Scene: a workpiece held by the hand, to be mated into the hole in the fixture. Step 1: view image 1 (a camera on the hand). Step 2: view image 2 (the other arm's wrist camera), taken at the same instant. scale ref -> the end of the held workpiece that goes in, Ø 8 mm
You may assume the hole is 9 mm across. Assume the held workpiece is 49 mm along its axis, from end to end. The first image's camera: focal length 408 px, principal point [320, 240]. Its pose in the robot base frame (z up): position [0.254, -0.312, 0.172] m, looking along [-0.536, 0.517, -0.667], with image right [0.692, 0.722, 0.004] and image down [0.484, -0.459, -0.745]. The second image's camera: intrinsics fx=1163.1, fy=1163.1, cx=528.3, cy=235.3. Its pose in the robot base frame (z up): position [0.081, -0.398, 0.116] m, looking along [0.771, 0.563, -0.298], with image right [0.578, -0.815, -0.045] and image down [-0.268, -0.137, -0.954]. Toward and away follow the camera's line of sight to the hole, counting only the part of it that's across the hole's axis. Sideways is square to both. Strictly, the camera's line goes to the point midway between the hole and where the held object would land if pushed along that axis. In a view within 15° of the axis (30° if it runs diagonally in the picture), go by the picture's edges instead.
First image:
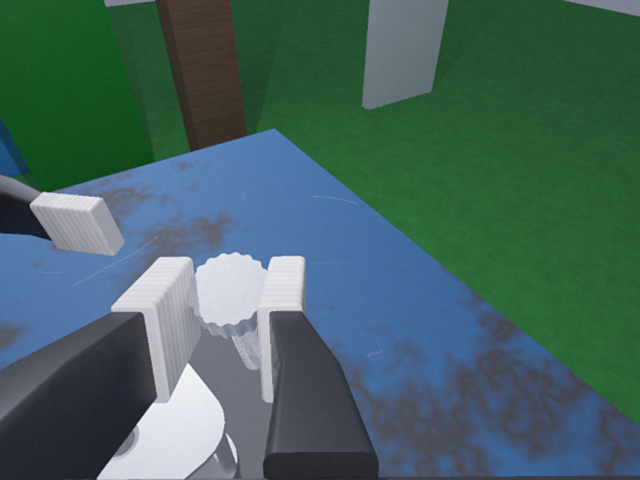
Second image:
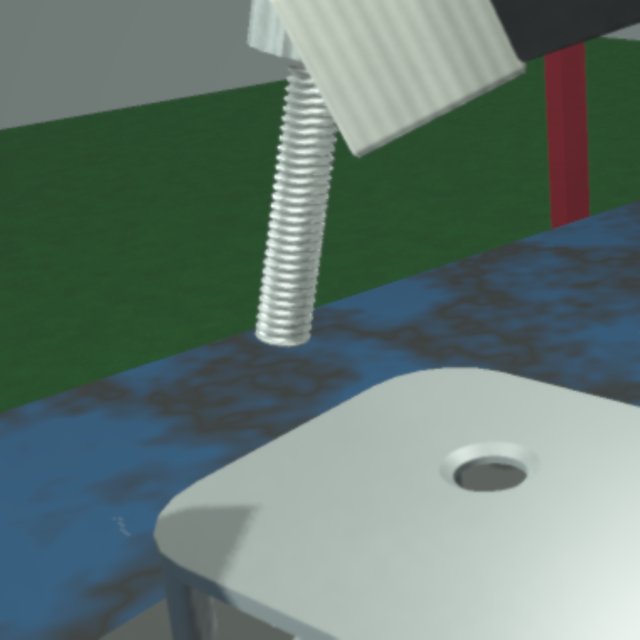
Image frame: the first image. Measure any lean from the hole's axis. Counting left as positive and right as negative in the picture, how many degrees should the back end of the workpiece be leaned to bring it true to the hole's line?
-7°
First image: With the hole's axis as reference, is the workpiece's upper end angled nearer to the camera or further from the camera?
Nearer
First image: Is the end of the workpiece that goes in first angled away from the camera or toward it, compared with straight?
away
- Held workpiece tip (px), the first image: [255, 358]
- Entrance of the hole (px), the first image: [117, 439]
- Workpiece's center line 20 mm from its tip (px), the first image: [246, 335]
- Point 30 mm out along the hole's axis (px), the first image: [77, 388]
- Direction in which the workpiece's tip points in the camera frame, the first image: [0.00, 0.58, 0.82]
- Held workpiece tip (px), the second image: [282, 337]
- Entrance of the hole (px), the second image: [490, 466]
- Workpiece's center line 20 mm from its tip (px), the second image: [299, 205]
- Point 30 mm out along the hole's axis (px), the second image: [475, 224]
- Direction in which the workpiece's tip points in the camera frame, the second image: [-0.18, 0.95, 0.26]
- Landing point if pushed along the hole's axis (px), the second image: [285, 365]
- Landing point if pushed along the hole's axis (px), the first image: [256, 365]
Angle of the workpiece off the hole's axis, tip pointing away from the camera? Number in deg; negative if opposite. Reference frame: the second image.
0
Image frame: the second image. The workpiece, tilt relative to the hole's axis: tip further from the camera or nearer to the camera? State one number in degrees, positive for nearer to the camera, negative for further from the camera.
0
